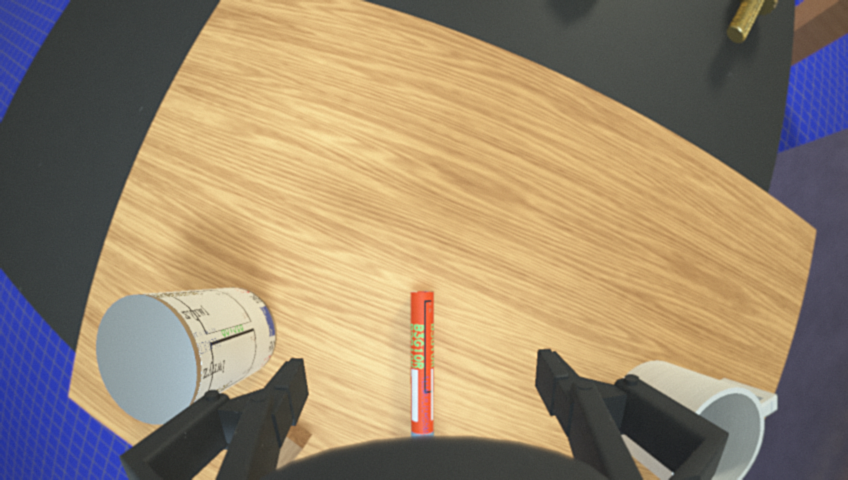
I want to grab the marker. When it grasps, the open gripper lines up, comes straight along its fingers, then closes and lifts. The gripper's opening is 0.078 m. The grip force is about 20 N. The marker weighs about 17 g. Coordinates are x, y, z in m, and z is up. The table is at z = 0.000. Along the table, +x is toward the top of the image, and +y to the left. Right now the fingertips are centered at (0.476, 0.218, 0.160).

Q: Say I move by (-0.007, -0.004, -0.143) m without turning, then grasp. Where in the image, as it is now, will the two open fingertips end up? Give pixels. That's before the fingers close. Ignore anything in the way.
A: (366, 335) and (483, 331)

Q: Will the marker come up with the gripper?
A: No

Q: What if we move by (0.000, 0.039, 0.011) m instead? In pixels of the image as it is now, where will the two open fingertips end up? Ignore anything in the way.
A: (191, 374) and (421, 379)

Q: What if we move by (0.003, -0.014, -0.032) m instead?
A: (360, 352) and (548, 342)
